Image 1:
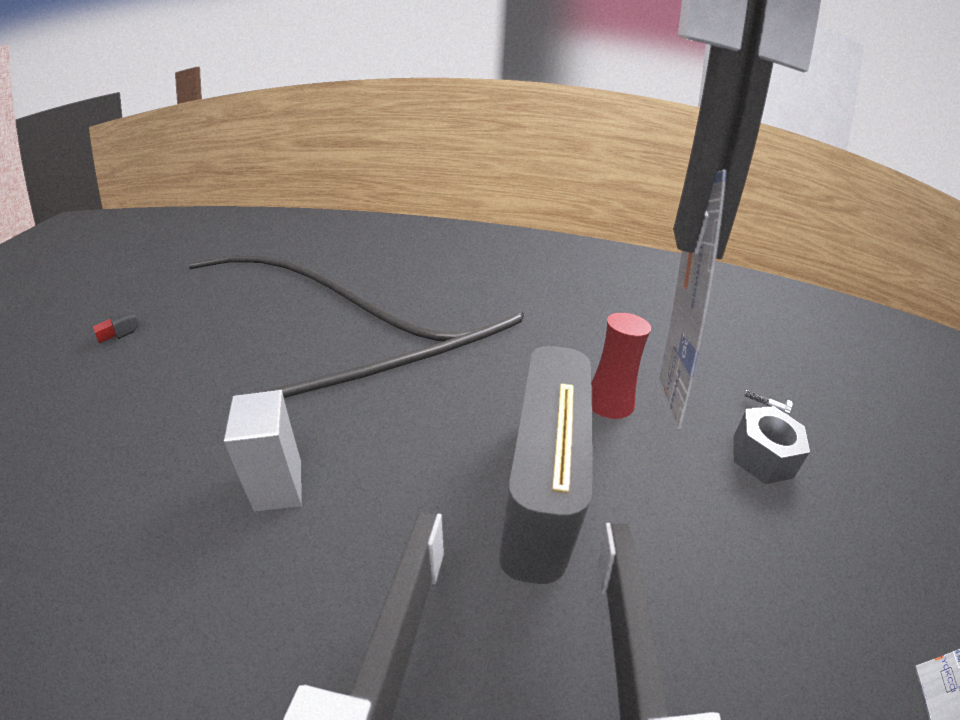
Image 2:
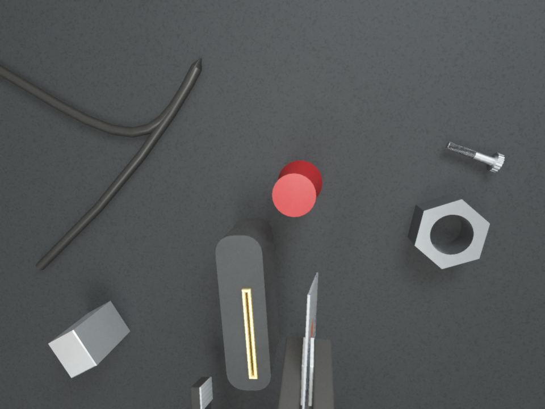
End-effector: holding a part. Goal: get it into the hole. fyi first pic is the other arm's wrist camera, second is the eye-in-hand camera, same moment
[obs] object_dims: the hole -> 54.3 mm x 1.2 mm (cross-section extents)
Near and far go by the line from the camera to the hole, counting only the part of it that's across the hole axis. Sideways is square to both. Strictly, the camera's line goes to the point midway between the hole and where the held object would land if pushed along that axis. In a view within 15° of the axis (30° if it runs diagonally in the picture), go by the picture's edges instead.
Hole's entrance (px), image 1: (564, 430)
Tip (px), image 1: (668, 400)
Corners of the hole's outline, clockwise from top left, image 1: (565, 388), (568, 389), (563, 482), (559, 481)
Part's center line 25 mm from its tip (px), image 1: (681, 339)
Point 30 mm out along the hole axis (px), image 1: (578, 364)
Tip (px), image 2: (315, 321)
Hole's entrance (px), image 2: (249, 335)
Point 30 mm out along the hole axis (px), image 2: (238, 365)
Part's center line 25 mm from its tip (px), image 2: (313, 332)
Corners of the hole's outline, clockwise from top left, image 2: (245, 294), (247, 294), (253, 374), (251, 374)
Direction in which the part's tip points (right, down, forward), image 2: [0.15, 0.09, 0.98]
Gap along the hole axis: 9.6 mm
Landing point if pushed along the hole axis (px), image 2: (315, 313)
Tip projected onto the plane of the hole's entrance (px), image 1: (661, 419)
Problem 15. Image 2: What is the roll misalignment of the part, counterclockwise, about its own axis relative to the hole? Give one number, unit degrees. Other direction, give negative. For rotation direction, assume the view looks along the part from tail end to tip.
-5
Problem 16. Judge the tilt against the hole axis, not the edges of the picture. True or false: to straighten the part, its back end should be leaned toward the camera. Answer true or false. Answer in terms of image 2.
false
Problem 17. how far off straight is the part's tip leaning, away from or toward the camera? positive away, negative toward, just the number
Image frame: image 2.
+15°
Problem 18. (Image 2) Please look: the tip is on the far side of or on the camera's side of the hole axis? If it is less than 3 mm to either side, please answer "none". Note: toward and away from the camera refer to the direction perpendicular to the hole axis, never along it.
Camera's side
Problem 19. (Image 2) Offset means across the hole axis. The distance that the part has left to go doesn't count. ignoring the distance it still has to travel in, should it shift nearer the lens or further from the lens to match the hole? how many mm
further from the lens, 23.9 mm
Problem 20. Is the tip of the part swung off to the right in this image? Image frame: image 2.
Yes.
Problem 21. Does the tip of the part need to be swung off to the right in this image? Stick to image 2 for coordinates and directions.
No.
